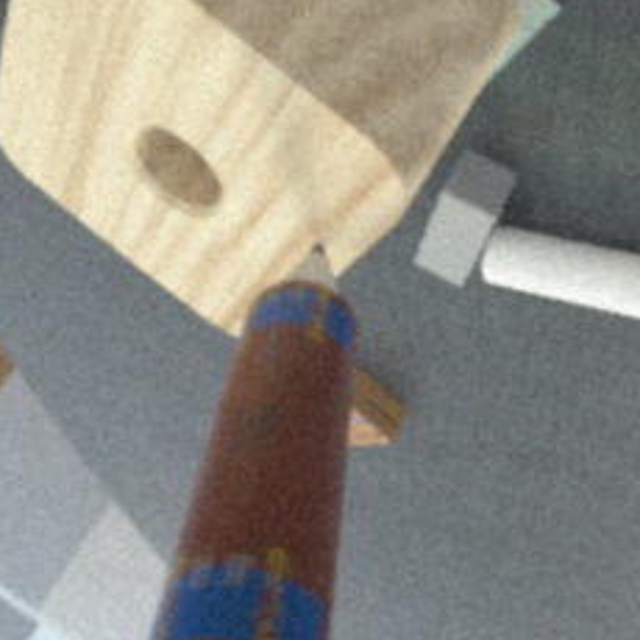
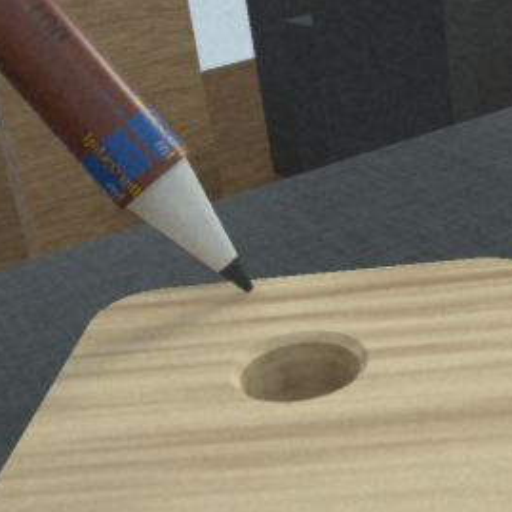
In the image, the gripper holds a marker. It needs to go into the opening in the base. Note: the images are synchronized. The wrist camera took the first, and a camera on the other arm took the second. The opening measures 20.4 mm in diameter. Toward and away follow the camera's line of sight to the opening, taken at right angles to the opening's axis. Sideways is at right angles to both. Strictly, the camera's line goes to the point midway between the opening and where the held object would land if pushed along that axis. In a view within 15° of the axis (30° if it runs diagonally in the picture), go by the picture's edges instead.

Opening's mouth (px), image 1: [173, 172]
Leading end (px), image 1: [318, 246]
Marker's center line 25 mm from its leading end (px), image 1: [303, 320]
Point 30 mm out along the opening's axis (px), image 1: [76, 287]
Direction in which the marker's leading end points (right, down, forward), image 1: [0.00, -0.39, 0.92]
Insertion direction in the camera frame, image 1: [0.42, -0.67, 0.62]
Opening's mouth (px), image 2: [298, 364]
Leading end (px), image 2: [250, 290]
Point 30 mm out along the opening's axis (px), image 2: [270, 195]
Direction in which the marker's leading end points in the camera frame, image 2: [0.65, 0.75, 0.12]
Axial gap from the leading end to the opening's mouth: 0.6 mm
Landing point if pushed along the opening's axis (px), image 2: [251, 293]
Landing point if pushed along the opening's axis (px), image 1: [320, 244]

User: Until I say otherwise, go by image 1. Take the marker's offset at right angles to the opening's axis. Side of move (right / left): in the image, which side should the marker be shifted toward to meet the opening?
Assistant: Left

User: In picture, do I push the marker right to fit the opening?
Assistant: No

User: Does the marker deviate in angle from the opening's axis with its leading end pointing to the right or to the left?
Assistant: Left

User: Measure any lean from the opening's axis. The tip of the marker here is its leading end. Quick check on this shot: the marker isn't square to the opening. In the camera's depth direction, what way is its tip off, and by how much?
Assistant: Away from the camera, 33°

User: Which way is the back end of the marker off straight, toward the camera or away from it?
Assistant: Toward the camera, by 33°.

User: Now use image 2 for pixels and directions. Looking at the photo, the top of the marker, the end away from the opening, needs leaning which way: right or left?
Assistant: right

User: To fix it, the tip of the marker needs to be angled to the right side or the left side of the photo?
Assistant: It needs to be angled to the left side.

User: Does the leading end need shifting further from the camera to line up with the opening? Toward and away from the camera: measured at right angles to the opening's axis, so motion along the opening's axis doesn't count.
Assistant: No
